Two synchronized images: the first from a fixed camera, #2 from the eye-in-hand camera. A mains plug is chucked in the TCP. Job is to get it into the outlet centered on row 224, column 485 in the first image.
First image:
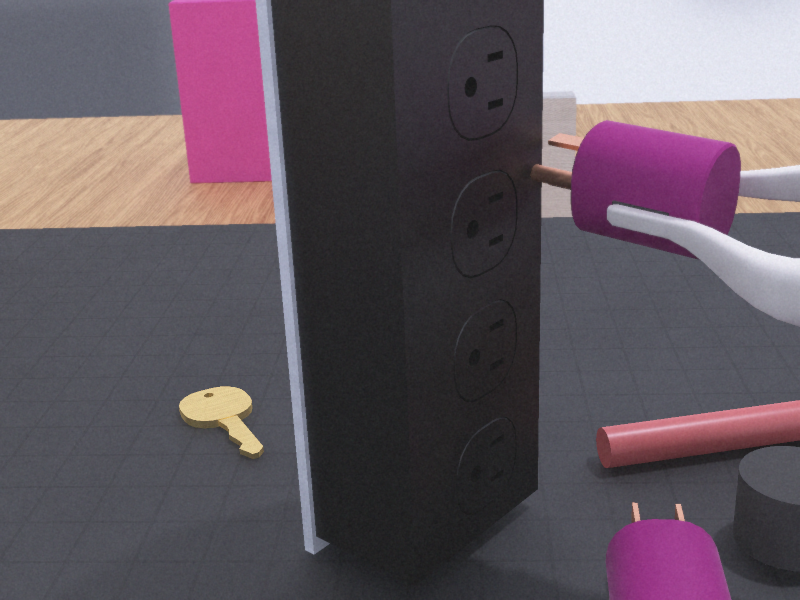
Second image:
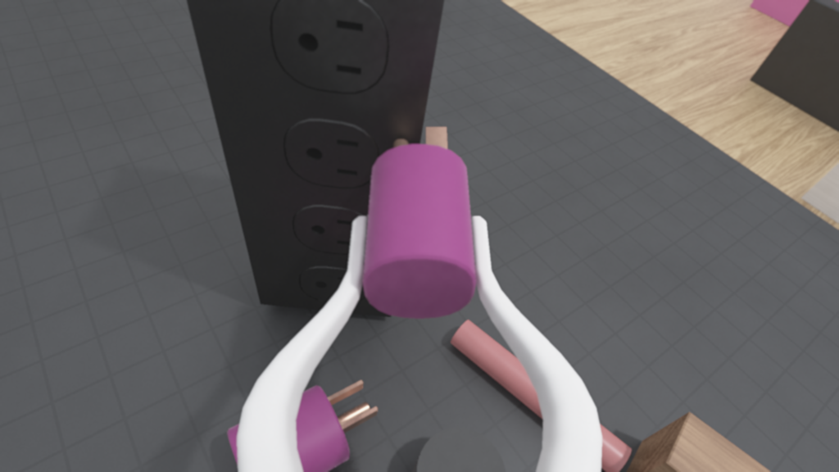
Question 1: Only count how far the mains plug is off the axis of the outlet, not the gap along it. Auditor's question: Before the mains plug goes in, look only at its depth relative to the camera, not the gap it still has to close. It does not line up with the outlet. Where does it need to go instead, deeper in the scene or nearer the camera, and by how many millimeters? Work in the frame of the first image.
Nearer the camera, 23 mm

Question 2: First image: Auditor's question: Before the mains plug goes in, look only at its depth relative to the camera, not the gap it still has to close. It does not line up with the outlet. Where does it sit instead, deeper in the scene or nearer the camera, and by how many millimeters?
Deeper in the scene, 23 mm

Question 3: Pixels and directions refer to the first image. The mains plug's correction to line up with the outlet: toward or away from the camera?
Toward

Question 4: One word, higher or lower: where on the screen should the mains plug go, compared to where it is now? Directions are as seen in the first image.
lower

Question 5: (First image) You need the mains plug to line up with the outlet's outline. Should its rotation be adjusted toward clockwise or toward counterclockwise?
It should be adjusted toward clockwise.

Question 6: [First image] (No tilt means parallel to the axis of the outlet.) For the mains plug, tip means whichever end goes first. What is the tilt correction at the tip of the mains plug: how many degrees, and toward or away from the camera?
4° away from the camera

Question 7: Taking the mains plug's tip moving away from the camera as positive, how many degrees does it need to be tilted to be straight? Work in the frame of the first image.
4°

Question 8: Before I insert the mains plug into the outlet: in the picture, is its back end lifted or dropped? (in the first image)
Dropped

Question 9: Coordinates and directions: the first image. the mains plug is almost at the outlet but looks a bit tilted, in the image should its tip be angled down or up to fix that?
its tip should be angled down.

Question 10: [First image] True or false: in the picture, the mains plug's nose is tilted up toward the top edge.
True
